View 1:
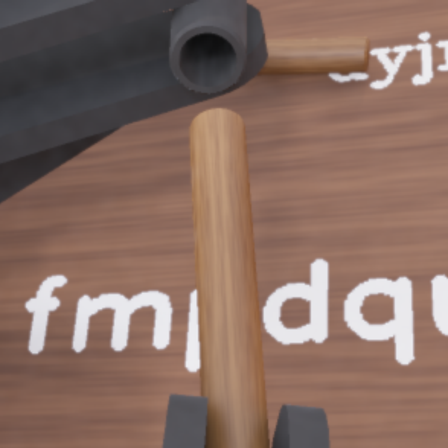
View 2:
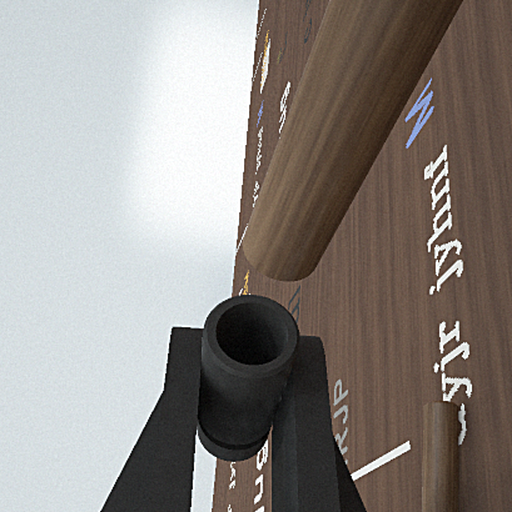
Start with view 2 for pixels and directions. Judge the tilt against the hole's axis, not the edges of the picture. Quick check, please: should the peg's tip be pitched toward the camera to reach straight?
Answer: No
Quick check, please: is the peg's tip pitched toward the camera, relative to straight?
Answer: Yes
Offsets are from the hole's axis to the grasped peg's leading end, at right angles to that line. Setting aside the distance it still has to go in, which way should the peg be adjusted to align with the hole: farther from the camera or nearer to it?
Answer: Nearer
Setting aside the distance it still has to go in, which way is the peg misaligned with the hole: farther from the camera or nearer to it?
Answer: Farther
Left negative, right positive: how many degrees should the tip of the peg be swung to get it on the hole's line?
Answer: 8°
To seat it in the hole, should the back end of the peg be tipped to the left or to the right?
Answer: left
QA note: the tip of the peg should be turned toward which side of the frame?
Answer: Right
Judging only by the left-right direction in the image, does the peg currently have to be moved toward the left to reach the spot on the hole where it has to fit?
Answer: Yes
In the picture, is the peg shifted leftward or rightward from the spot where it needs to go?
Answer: It's shifted rightward.
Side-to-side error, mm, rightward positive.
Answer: 0.9 mm
